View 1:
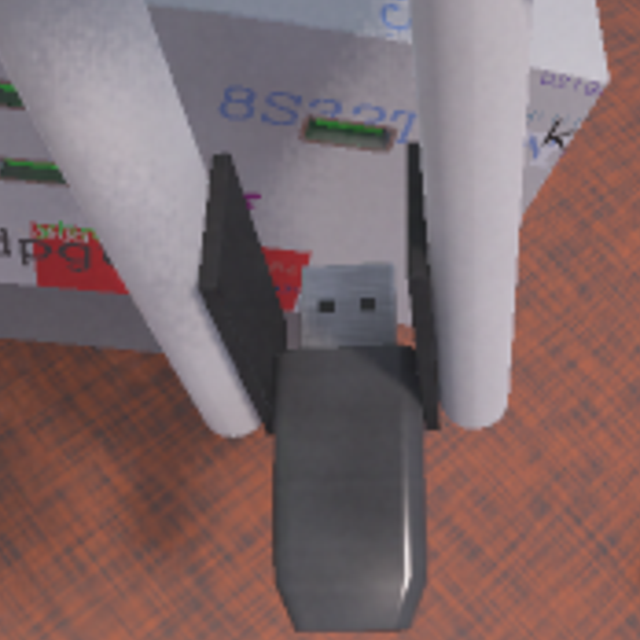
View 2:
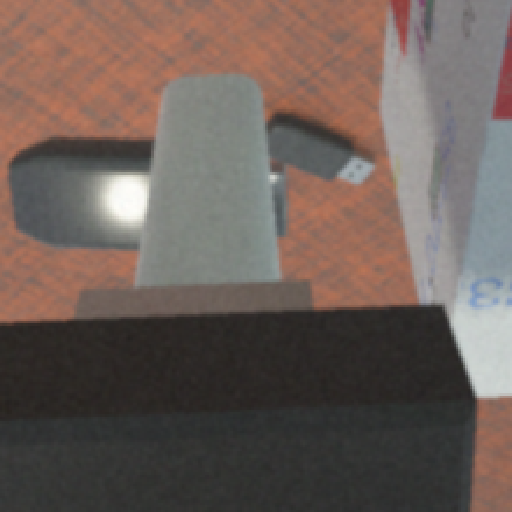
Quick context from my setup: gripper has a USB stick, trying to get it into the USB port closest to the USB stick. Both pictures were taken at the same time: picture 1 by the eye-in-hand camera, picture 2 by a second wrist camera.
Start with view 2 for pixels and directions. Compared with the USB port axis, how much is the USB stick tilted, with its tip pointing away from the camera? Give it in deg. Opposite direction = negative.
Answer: -8
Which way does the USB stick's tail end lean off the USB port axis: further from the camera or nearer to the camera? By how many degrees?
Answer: 8 degrees further
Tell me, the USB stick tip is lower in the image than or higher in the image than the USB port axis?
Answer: lower
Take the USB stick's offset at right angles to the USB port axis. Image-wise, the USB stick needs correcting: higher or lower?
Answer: Higher
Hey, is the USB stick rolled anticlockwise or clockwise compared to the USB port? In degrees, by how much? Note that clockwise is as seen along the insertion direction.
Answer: 18 degrees anticlockwise
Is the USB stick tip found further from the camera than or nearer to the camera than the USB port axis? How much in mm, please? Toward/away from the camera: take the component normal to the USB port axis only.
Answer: 1.4 mm nearer
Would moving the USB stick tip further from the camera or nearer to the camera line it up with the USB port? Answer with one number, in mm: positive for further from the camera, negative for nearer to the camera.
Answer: 1.4
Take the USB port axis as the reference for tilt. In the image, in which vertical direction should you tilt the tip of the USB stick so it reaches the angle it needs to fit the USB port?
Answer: Up
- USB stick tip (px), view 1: [349, 270]
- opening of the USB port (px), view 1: [348, 134]
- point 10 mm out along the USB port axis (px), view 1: [346, 188]
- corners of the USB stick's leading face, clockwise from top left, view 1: [300, 266], [393, 261], [396, 275], [306, 279]
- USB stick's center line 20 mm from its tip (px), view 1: [349, 419]
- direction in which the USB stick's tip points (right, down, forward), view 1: [-0.03, -0.97, 0.23]
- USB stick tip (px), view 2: [287, 199]
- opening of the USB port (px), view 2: [435, 182]
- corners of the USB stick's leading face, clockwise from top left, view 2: [287, 160], [289, 224], [286, 238], [284, 173]
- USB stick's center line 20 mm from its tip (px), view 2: [168, 195]
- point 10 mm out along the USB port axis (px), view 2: [375, 184]
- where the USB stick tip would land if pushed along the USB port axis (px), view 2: [437, 193]
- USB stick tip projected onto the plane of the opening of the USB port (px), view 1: [353, 124]
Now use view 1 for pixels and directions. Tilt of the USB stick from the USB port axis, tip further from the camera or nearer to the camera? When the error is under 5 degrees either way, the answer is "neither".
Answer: nearer
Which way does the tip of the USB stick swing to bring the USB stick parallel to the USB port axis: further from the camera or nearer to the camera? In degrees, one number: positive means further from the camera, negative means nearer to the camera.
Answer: 9
